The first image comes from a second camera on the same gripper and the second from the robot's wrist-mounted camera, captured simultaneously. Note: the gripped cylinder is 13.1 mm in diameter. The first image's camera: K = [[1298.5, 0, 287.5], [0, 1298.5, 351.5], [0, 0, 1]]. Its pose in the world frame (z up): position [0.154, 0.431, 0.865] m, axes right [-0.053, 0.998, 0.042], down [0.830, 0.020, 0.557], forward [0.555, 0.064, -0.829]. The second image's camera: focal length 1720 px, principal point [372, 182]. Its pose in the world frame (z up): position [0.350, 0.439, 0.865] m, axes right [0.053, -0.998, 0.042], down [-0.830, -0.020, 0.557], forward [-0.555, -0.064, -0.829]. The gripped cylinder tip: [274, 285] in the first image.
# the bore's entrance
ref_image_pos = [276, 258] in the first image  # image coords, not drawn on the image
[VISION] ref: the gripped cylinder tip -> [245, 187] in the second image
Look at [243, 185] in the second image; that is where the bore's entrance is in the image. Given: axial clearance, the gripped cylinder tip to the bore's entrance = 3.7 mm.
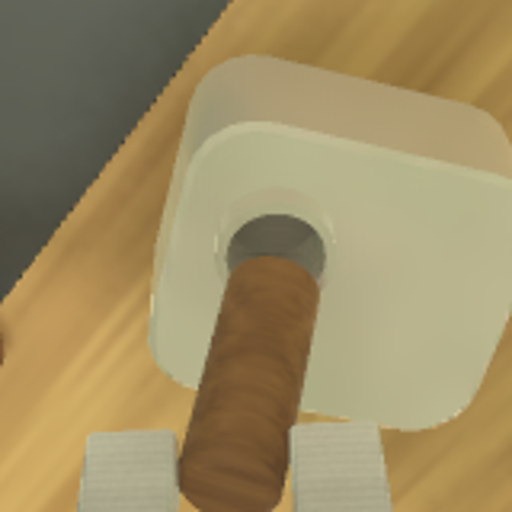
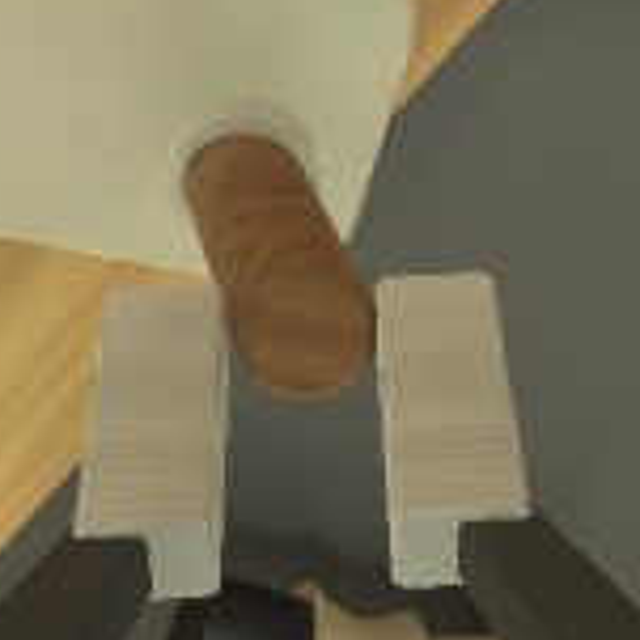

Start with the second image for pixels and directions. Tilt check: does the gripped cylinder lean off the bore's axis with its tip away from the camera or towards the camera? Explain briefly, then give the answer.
Tip at [245, 187]
30 mm back along its center line: [297, 307]
If it were straight, that would be at [239, 367]
The difference has a component of 53.5 px towards the camera
At about 8.42 px/mm, that's 53.5 / 8.42 = 6.4 mm
Its back end leans asin(6.4 / 30) = 12° that way, so its tip points away from the camera
So: away
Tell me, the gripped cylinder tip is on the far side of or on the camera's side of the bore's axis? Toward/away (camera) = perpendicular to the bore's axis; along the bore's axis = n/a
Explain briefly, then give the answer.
The second image: tip at [245, 187], bore at [243, 185]
The first image: tip at [274, 285], bore at [276, 258]
Let g be the gap along the axis, d the offset away from the second image's camera, and s the offset to the right in the second image
s ≈ 0.2 mm
In the second image it looks 0.2 mm out along the axis: 0.56 g + 0.83 d = 0.2
In the first image it looks 3.8 mm out along the axis: 0.5 g - 0.86 d - 0.11 s = 3.8
Solving: g = 3.7 mm, d = -2.3 mm
So: camera's side
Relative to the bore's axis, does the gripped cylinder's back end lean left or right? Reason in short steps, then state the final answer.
Tip at [245, 187]
30 mm back along its center line: [297, 307]
If it were straight, that would be at [239, 367]
The difference has a component of 56.1 px right
At about 10.8 px/mm, that's 56.1 / 10.8 = 5.2 mm
Its back end leans asin(5.2 / 30) = 10° that way, so its tip points left
So: right
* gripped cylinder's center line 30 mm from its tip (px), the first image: [236, 450]
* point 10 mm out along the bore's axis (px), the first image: [278, 295]
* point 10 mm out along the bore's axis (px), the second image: [241, 238]
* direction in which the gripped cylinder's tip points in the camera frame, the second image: [-0.23, -0.37, 0.90]
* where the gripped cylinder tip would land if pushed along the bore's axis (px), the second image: [245, 168]
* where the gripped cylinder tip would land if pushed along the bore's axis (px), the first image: [273, 272]
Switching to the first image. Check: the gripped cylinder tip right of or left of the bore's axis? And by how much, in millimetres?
left, 0.5 mm
